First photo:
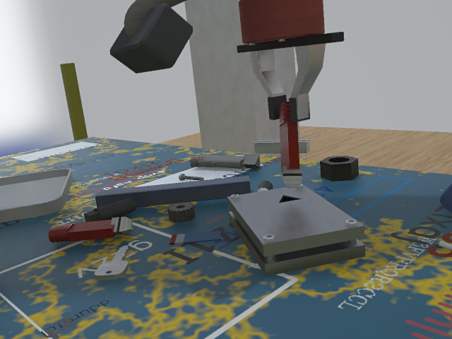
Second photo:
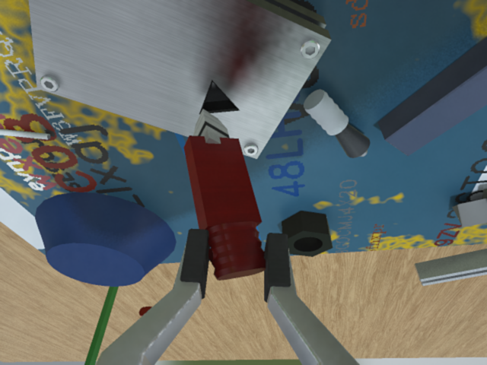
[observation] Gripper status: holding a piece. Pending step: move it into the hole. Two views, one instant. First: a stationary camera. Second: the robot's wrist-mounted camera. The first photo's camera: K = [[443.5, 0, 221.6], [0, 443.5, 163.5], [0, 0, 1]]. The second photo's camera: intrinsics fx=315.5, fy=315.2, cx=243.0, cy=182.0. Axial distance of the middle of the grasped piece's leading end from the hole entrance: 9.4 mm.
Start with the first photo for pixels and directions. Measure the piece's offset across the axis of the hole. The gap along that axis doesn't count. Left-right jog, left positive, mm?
3 mm
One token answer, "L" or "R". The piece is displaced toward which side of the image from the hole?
R
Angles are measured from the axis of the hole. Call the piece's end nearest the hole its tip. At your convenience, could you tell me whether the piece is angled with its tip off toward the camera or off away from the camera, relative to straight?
Toward
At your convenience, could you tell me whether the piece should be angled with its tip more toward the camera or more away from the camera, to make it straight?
Away
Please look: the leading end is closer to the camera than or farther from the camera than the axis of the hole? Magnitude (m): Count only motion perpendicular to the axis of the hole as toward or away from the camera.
Closer, 0.003 m
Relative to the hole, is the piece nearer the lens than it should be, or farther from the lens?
Nearer
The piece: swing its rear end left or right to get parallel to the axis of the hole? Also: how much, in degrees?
Left, 1°
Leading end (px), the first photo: (291, 187)
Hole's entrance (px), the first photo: (287, 198)
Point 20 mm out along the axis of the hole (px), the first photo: (286, 173)
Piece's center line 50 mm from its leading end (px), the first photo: (287, 121)
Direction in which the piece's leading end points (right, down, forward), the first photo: [0.03, 0.99, -0.14]
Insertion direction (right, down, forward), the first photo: [0.11, 0.97, 0.23]
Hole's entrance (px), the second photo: (217, 102)
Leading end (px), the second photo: (205, 117)
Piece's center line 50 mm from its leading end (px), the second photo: (233, 235)
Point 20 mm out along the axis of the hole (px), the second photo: (212, 133)
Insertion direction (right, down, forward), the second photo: [0.03, -0.75, 0.66]
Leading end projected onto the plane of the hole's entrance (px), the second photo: (207, 103)
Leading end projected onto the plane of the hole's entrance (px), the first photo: (292, 199)
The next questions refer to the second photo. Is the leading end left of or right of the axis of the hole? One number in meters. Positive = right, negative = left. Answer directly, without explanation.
-0.004
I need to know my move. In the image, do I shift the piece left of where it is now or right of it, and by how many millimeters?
Right of it, 4 mm
